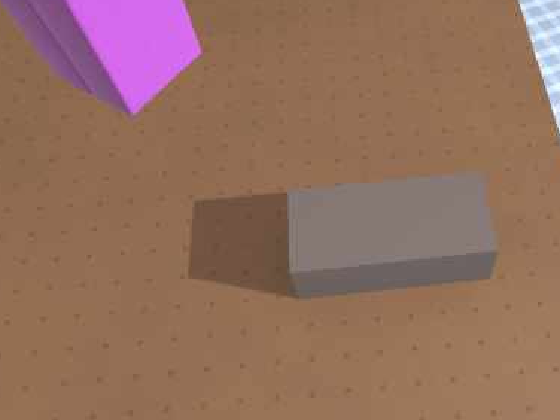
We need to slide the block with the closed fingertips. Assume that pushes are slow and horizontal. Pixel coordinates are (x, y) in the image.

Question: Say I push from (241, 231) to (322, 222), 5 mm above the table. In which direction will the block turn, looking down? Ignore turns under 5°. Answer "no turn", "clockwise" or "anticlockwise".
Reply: clockwise

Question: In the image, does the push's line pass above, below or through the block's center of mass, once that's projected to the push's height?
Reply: Above it

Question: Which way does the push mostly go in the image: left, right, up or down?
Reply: right
